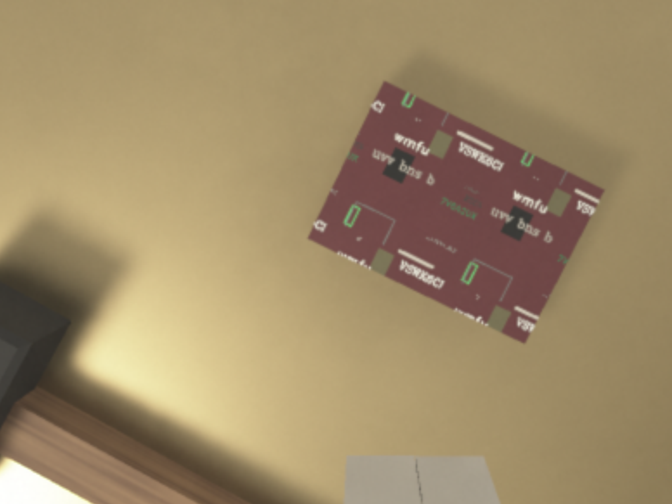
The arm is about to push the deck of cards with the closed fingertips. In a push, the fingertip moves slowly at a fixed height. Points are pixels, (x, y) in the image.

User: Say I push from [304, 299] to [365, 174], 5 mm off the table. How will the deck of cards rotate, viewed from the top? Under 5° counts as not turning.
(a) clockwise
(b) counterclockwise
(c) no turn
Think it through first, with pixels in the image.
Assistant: In the image, it goes mostly up.
The center of mass is at [452, 212].
The push's line passes left of the center of mass.
Pushing up, left of the center of mass, turns it clockwise.
Answer: a
